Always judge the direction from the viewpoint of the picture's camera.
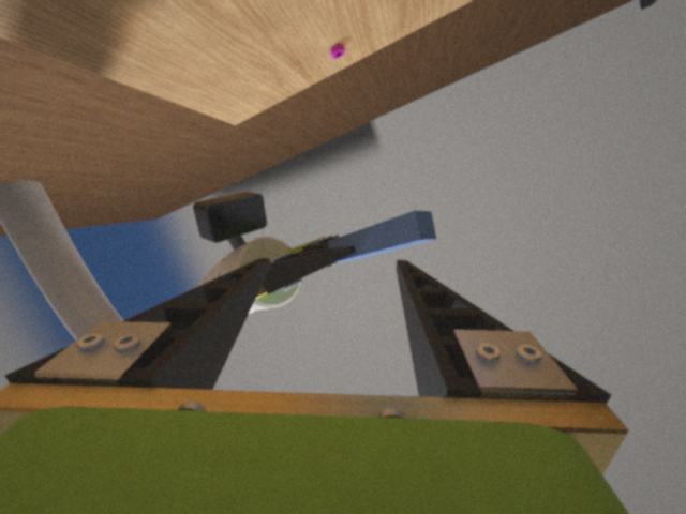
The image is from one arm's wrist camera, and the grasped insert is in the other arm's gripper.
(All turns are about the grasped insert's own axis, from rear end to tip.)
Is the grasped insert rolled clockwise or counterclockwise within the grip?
clockwise
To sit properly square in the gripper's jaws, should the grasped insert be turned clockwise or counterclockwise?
counterclockwise
